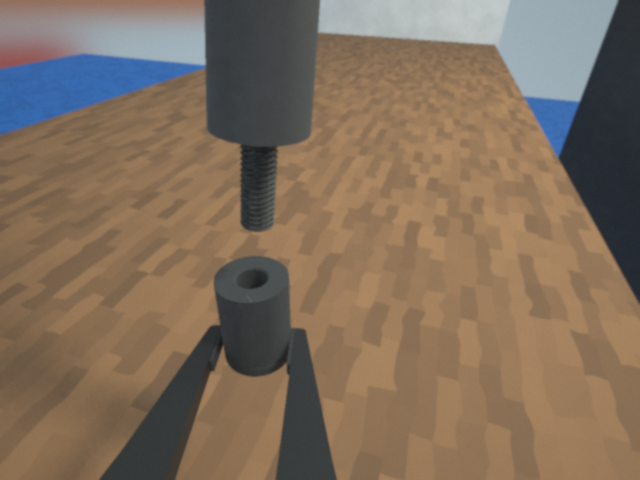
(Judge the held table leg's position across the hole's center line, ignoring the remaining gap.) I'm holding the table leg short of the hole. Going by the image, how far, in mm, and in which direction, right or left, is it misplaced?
2.5 mm, right
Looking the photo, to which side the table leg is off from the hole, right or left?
Right
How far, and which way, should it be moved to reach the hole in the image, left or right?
2.5 mm left
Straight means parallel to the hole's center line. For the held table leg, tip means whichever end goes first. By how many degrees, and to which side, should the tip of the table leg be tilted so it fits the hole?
5° to the right
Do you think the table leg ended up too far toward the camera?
Yes
